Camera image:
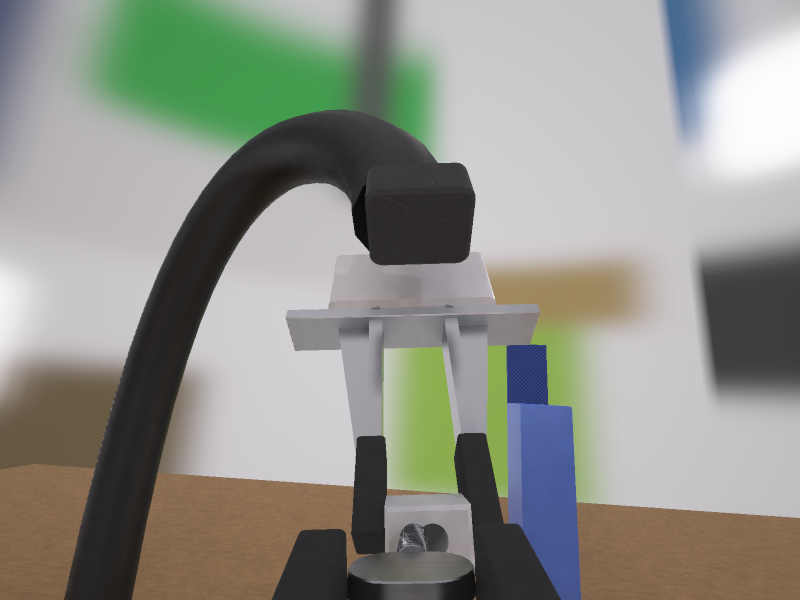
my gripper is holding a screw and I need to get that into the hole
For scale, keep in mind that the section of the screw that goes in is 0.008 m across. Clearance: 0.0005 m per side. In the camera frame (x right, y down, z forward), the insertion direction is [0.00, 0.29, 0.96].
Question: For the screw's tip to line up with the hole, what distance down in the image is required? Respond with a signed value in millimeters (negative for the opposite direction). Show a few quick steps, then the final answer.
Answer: Tip at (413, 538), hole at (432, 541)
Gap along the axis ≈ 0.4 mm
Pushed straight in, it lands at (413, 537)
Its miss has a component of 3.3 px up in the image
Scale that way ≈ 4.0 px/mm
Offset = 3.3 / 4.0 = 0.8 mm
=> 0.8
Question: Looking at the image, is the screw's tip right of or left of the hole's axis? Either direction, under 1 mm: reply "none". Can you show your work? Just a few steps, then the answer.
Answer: Tip at (413, 538), hole at (432, 541)
Gap along the axis ≈ 0.4 mm
Pushed straight in, it lands at (413, 537)
Its miss has a component of 19.2 px left
Scale that way ≈ 3.53 px/mm
Offset = 19.2 / 3.53 = 5.4 mm
=> Left
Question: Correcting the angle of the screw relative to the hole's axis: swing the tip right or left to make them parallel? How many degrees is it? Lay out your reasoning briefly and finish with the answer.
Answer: Tip at (413, 538)
30 mm back along its center line: (411, 578)
If it were straight, that would be at (418, 577)
The difference has a component of 7.9 px left
At about 4.75 px/mm, that's 7.9 / 4.75 = 1.7 mm
Its back end leans asin(1.7 / 30) = 3° that way, so its tip points right
=> Left, 3 deg
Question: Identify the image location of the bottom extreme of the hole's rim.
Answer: (433, 559)
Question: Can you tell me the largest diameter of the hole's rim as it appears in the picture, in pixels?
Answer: 36 px
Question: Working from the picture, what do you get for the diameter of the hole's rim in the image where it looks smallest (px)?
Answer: 31 px
